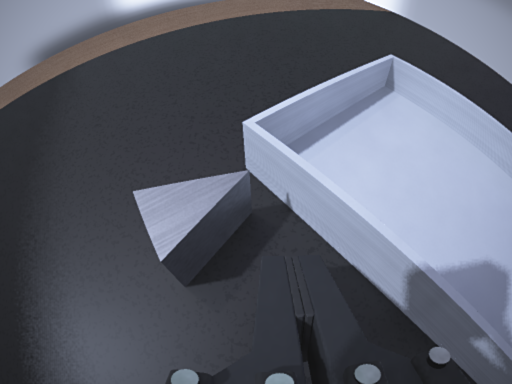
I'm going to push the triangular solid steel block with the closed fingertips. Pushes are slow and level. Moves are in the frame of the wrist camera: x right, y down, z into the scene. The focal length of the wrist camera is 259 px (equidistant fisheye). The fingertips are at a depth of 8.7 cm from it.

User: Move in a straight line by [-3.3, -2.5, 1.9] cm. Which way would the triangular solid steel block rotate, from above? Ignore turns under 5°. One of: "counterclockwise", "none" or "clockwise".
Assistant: counterclockwise
